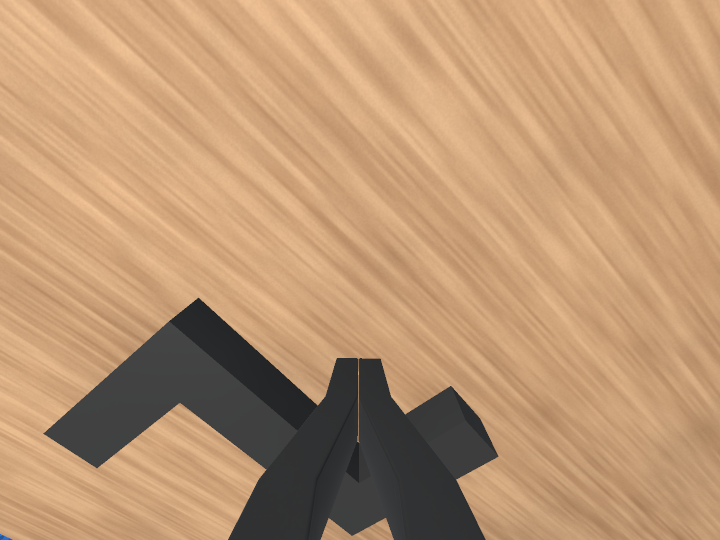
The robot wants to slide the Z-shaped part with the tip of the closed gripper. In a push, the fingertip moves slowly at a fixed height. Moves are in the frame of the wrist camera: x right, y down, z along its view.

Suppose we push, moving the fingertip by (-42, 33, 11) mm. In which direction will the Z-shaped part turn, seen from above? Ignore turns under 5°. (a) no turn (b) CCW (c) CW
a

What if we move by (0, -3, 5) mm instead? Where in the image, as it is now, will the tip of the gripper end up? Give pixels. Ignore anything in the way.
(358, 366)
